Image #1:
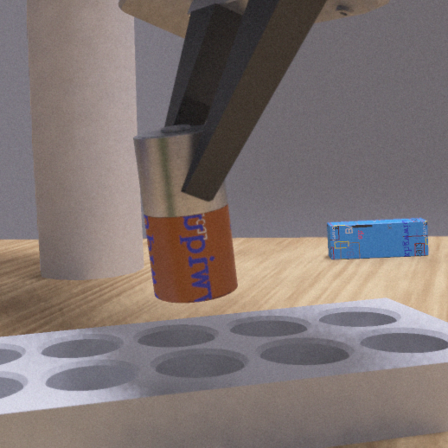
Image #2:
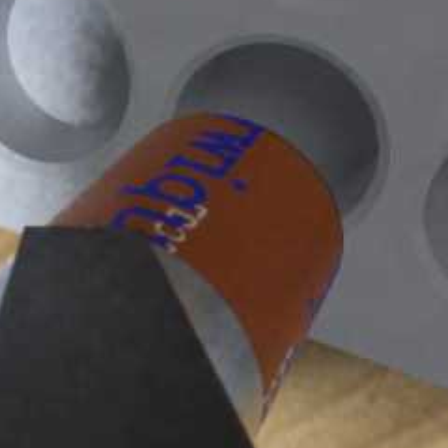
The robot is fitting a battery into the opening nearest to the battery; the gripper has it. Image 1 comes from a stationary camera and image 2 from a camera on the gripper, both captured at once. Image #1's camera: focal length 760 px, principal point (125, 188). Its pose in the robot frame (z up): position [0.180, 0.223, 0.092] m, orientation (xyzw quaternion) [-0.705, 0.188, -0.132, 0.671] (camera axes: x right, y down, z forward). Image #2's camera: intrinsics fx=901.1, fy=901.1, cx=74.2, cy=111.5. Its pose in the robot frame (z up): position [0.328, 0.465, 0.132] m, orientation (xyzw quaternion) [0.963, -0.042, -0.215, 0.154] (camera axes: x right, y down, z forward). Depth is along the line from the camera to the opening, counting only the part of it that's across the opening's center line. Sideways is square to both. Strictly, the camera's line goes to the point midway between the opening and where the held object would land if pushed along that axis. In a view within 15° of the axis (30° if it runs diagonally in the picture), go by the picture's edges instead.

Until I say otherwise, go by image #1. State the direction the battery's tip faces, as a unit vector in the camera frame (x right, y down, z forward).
[0.14, 0.98, 0.15]
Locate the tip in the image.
(196, 290)
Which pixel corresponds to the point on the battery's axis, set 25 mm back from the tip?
(186, 211)
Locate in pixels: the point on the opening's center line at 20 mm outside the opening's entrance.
(195, 299)
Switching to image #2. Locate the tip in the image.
(225, 221)
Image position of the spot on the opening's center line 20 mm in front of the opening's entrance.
(229, 208)
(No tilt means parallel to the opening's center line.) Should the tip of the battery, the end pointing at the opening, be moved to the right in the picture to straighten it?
No
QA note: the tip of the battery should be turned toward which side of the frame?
Left
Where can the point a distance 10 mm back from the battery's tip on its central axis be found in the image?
(190, 266)
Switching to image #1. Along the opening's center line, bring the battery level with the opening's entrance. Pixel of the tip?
(200, 362)
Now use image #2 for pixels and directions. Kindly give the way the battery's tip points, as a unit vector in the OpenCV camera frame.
[0.48, -0.36, 0.80]
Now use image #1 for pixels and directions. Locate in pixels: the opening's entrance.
(199, 362)
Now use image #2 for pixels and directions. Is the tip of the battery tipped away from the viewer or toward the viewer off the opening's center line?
toward
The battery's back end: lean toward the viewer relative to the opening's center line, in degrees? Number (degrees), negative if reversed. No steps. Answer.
-6
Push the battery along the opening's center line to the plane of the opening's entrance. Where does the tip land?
(269, 149)
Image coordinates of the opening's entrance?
(267, 146)
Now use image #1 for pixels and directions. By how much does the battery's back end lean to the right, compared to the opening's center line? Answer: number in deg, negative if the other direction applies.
-4
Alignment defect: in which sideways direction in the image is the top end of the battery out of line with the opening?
Left
